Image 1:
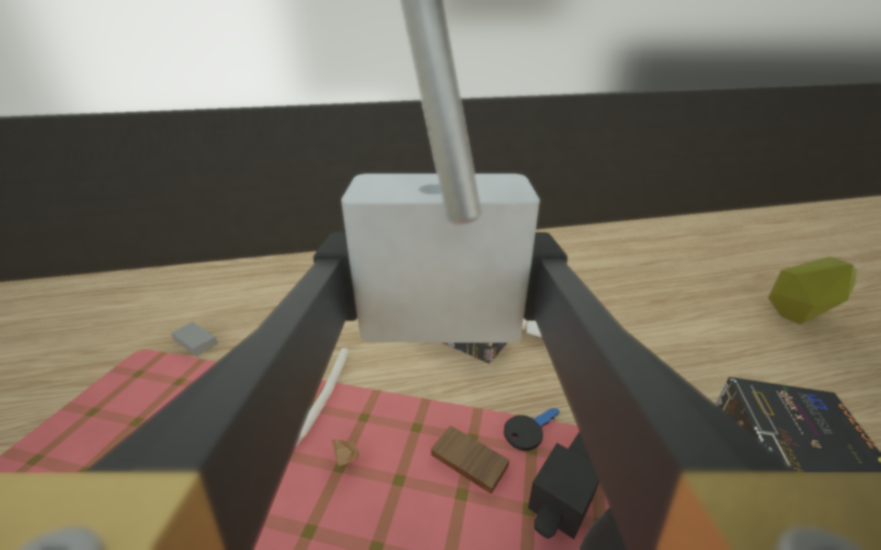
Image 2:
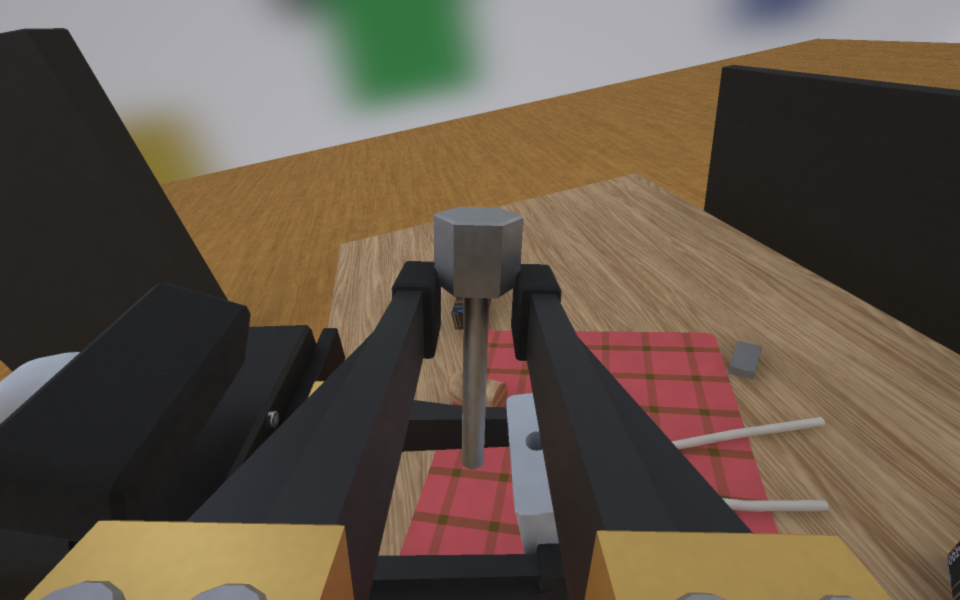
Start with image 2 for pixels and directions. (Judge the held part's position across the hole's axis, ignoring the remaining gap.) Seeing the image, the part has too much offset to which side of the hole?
The left

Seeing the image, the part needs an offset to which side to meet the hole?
The right

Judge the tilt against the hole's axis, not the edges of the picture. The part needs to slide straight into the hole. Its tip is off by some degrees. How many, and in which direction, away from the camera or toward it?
11 degrees, toward the camera.

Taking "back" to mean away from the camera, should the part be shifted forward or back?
back

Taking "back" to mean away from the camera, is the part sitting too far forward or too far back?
too far forward

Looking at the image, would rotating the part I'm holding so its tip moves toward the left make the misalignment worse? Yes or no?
Yes

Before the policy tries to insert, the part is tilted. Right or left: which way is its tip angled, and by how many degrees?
Left, 12 degrees
